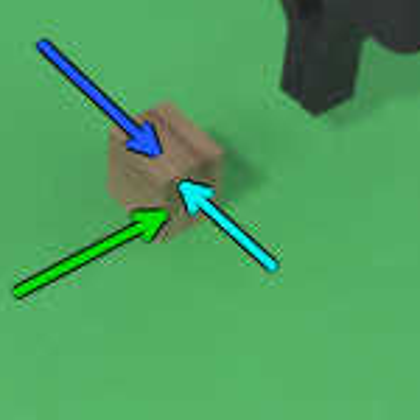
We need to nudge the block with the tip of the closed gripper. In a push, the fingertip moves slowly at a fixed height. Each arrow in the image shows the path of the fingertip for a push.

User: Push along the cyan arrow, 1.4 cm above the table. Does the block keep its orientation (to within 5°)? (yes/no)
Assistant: yes
